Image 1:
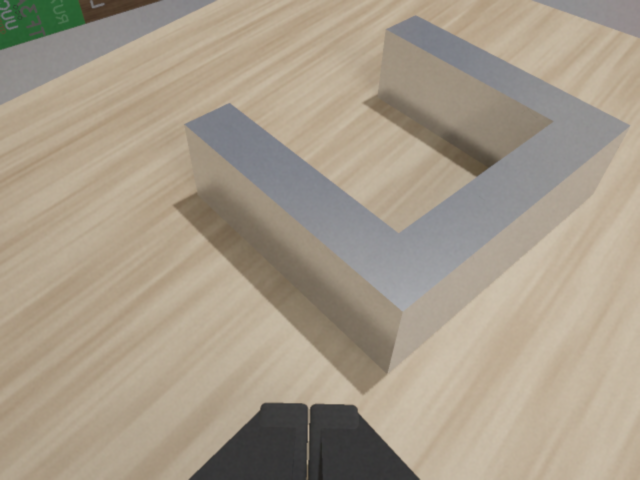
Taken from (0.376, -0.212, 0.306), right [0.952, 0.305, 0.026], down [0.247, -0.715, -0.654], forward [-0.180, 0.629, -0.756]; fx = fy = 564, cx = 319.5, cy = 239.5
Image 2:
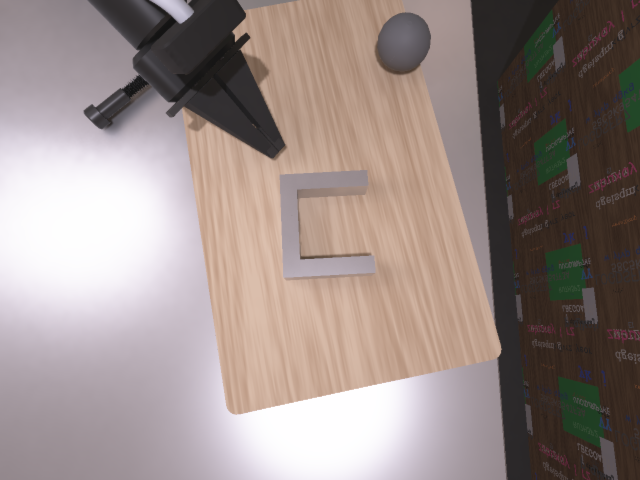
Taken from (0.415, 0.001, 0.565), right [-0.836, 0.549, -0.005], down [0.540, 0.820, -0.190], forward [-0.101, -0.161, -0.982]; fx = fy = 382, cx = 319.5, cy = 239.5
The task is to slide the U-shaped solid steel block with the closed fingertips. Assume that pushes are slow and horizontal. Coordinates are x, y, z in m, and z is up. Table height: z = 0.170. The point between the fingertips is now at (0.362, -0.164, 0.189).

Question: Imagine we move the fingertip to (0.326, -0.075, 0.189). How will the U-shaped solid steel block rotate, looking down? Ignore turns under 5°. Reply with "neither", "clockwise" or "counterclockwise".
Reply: clockwise

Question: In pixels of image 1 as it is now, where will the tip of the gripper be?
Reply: (290, 137)

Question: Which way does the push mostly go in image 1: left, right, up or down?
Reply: up

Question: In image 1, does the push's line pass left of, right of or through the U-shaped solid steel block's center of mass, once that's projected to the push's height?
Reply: Left of it

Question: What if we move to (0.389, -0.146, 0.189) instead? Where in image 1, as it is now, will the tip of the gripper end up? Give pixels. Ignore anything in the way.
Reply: (449, 386)

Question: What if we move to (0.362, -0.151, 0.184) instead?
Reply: (326, 377)
